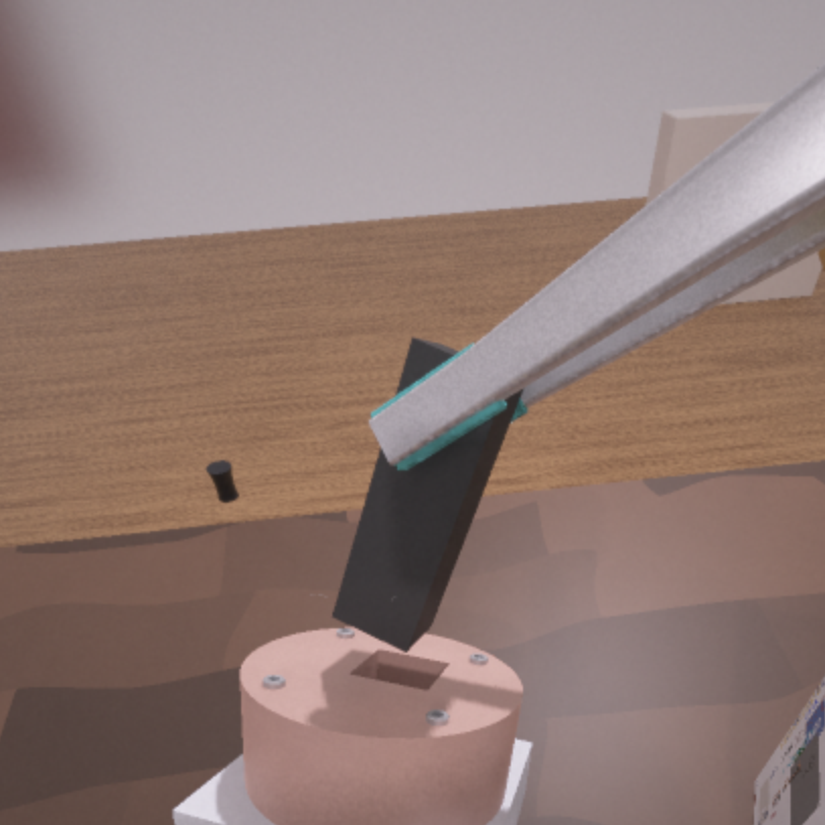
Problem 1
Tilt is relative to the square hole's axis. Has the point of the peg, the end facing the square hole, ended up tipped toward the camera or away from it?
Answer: Away from it
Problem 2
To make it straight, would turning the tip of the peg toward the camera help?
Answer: Yes
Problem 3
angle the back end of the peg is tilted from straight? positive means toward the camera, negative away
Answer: +7.9°
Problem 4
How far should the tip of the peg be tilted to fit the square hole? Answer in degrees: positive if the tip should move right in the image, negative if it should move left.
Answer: +13.8°
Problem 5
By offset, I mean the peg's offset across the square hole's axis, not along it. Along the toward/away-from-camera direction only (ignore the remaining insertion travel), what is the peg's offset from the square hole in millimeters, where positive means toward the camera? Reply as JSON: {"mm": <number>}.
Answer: {"mm": -2.4}
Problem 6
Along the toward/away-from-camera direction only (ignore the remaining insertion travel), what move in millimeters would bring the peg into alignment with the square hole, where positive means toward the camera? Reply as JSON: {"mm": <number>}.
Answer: {"mm": 2.4}
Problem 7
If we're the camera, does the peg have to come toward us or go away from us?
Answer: toward us
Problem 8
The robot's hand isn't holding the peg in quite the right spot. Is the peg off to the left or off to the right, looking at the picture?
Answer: It's off to the left.
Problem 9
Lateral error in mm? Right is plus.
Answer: -6.0 mm
